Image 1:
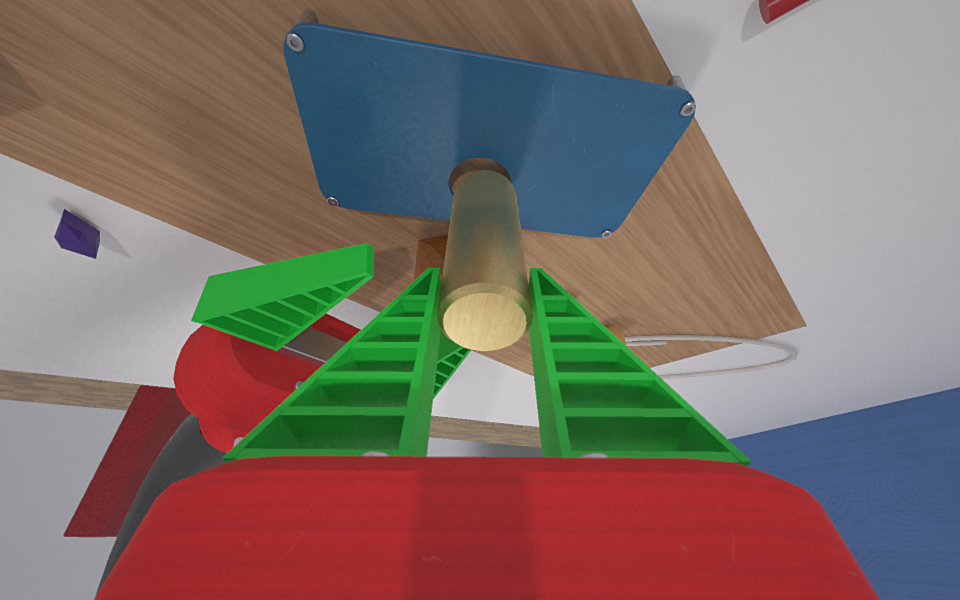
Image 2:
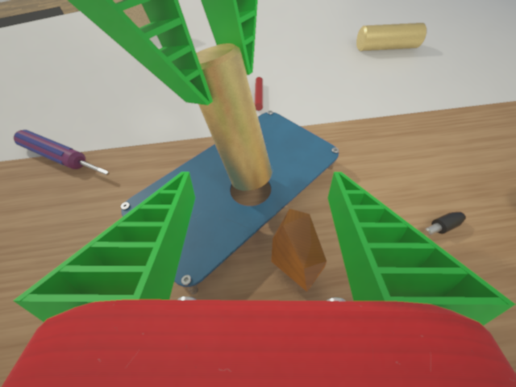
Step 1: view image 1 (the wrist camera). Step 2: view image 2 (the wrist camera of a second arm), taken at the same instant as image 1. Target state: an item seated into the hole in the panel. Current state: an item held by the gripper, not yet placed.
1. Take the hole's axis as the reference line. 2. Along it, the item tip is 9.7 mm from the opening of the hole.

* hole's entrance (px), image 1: [479, 184]
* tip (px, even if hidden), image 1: [484, 198]
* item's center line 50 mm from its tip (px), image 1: [484, 263]
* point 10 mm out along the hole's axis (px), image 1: [479, 199]
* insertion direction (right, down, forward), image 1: [0.01, -0.85, 0.53]
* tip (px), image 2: [252, 177]
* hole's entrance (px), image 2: [250, 188]
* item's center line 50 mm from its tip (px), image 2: [229, 112]
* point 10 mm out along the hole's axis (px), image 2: [250, 179]
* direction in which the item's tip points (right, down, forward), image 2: [0.24, 0.70, 0.68]
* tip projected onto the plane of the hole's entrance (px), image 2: [252, 186]
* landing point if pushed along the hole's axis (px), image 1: [484, 184]
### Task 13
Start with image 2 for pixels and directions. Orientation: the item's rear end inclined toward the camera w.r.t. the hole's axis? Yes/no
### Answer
no
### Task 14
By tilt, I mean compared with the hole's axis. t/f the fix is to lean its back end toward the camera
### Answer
true
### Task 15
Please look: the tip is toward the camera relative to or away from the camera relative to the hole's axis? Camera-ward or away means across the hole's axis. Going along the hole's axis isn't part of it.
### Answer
away
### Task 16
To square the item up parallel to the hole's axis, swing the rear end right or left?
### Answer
right
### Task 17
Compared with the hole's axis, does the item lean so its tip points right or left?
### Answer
right
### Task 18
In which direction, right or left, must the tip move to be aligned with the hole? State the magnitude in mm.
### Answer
left, 1 mm
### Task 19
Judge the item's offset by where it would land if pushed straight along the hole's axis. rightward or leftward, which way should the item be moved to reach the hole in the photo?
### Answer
leftward
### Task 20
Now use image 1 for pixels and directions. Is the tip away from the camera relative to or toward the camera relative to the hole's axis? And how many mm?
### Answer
0 mm
